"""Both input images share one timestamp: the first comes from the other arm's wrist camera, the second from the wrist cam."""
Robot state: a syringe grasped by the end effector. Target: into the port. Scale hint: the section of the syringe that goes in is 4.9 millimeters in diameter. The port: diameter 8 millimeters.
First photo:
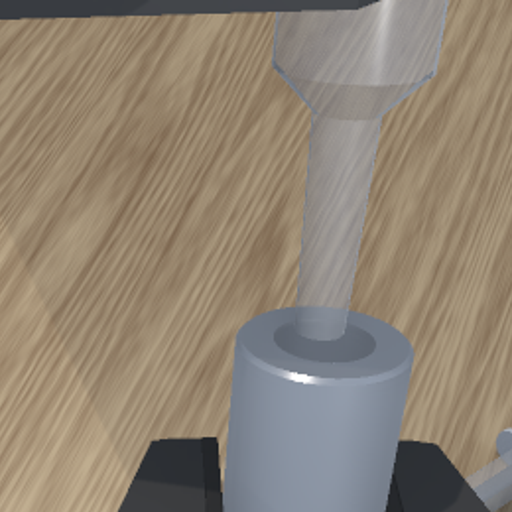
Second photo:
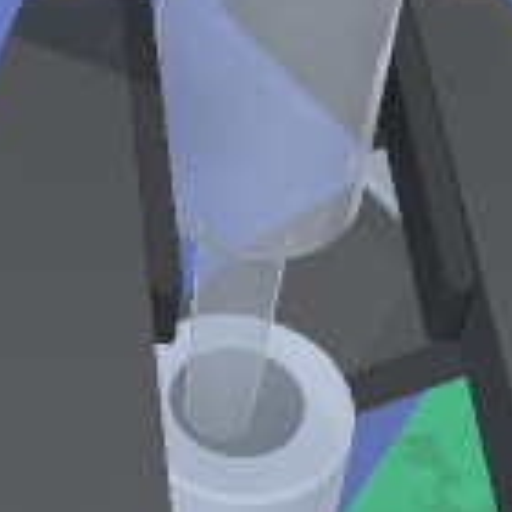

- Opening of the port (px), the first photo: (324, 339)
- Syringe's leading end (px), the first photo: (319, 329)
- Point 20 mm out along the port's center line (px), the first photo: (359, 72)
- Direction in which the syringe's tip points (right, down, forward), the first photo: [-0.01, 0.84, 0.54]
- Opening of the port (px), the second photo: (236, 401)
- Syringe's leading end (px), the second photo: (218, 412)
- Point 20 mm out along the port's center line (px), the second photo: (272, 165)
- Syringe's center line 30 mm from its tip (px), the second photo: (273, 32)
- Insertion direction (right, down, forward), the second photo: [0.00, 0.74, 0.67]
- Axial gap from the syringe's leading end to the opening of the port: 0.2 mm
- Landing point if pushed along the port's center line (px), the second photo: (217, 414)
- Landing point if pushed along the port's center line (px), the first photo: (319, 331)

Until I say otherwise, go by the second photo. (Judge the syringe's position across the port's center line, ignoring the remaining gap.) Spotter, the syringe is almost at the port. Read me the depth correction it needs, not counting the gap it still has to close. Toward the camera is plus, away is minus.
-1.2 mm

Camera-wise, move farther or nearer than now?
Farther

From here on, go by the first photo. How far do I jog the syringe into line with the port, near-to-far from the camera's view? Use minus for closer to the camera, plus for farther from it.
-1.4 mm

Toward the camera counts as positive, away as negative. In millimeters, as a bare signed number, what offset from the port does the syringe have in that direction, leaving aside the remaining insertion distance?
-1.4
